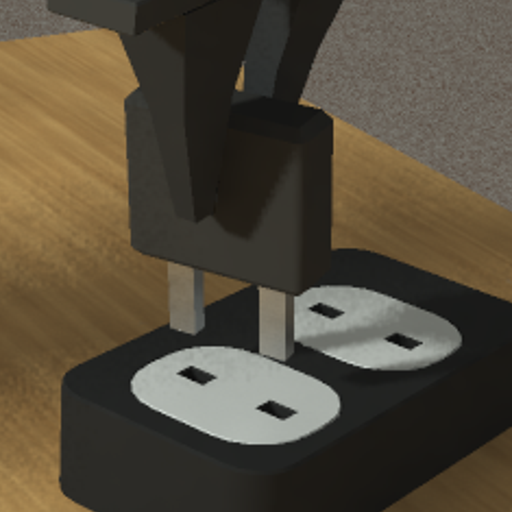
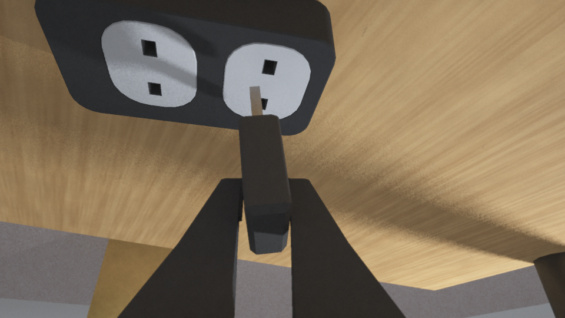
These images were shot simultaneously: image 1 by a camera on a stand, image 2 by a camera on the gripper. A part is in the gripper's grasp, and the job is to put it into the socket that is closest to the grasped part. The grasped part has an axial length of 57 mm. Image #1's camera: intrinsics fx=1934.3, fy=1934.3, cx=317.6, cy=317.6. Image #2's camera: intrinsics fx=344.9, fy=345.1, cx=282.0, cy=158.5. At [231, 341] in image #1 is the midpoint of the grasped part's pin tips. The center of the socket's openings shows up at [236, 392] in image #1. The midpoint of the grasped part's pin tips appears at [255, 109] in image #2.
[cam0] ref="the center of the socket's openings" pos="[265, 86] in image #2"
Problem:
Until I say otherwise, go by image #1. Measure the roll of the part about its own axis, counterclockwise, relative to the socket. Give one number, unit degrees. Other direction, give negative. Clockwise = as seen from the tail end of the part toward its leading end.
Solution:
10
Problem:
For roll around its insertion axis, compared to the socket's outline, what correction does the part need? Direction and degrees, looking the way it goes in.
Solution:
Clockwise 10°
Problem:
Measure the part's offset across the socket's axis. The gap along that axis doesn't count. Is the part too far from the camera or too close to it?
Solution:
Too far from the camera, by 5 mm.
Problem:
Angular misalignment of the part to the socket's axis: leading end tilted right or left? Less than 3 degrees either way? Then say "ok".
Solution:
Right
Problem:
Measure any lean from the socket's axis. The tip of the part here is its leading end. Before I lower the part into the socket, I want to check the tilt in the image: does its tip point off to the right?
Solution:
Yes
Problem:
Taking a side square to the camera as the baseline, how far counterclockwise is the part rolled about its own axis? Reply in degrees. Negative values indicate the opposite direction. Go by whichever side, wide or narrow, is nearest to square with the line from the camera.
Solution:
-30
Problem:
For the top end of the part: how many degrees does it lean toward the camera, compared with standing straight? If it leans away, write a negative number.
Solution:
+6°
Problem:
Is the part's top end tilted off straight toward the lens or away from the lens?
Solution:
Toward the lens, 6 degrees.
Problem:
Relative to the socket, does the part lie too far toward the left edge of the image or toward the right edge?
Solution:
It lies too far toward the left edge.
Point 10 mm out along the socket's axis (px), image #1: [239, 350]
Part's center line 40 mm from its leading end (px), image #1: [228, 174]
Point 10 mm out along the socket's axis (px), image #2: [264, 104]
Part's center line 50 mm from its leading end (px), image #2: [267, 218]
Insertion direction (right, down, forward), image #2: [0.00, -0.83, 0.55]
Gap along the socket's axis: 9 mm
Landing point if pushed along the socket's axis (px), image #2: [256, 93]
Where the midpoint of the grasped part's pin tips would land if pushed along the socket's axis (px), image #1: [229, 380]
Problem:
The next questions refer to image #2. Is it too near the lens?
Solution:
No
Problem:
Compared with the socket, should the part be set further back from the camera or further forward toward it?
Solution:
Further forward
